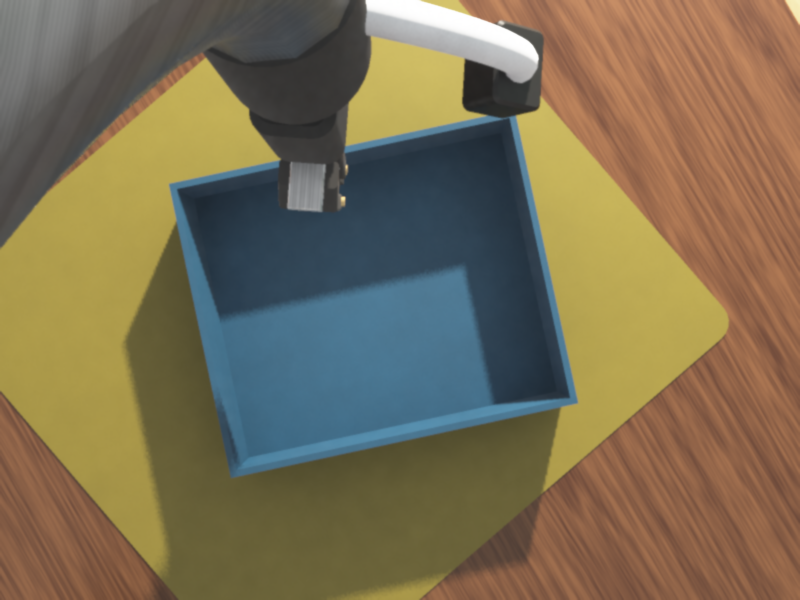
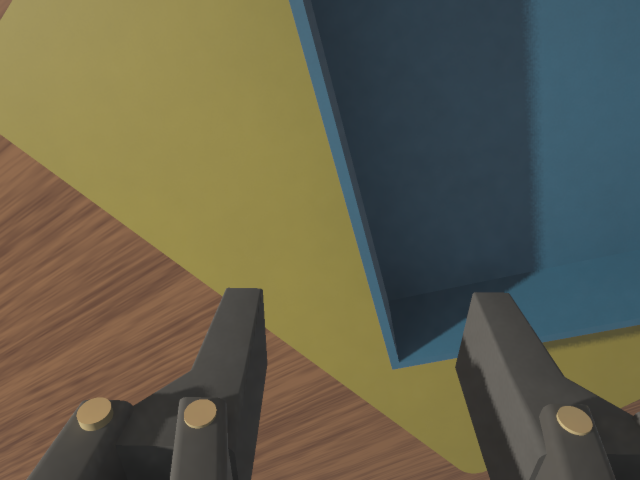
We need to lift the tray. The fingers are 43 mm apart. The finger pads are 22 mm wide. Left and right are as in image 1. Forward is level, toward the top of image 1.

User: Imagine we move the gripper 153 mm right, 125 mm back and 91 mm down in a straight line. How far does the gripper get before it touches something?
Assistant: About 190 mm
